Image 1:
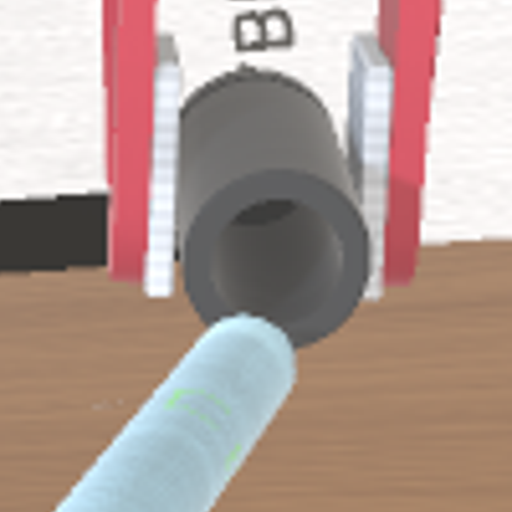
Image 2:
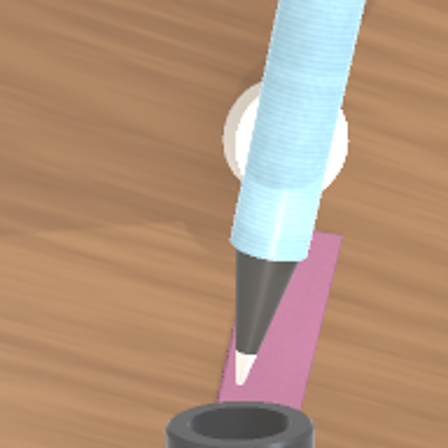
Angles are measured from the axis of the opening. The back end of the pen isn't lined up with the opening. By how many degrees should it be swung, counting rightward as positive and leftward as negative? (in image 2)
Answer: -12°

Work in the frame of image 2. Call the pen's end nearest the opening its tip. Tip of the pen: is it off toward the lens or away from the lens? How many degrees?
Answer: Away from the lens, 5°

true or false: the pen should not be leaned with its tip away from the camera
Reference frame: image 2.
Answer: true

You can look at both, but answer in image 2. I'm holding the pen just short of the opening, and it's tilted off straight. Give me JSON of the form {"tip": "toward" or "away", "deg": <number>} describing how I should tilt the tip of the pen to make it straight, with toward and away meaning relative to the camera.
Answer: {"tip": "toward", "deg": 5}

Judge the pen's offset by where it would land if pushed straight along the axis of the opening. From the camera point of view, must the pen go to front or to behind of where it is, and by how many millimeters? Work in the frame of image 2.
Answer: To front, 4.8 mm
